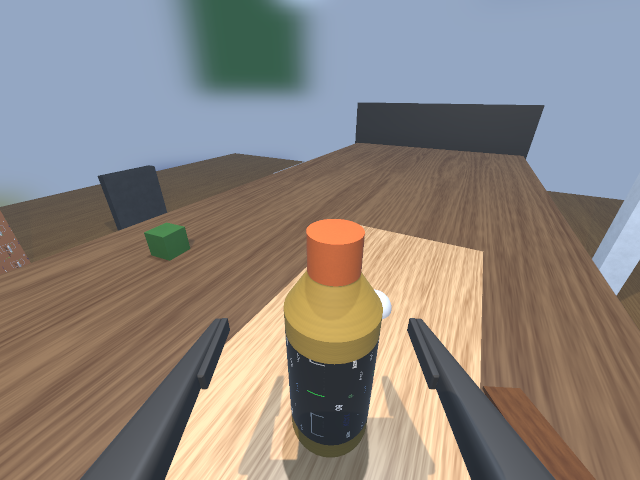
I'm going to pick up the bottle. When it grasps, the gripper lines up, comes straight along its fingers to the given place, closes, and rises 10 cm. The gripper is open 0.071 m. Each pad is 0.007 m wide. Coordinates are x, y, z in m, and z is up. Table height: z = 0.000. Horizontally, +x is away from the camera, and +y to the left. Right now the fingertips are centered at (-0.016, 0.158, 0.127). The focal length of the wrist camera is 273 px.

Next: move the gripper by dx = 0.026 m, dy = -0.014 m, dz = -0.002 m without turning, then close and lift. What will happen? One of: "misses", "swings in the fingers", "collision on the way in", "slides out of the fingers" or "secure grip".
slides out of the fingers

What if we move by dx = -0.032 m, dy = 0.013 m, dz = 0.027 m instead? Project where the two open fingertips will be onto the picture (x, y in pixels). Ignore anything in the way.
(122, 337) and (410, 337)
